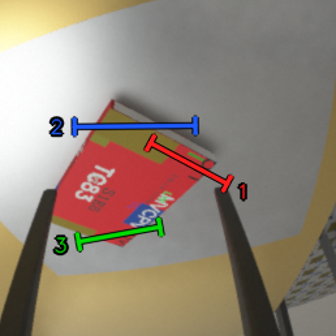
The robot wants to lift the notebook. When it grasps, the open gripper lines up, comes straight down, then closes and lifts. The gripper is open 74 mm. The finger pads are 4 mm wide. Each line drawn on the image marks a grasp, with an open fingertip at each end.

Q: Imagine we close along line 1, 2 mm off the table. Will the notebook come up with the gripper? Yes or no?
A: No
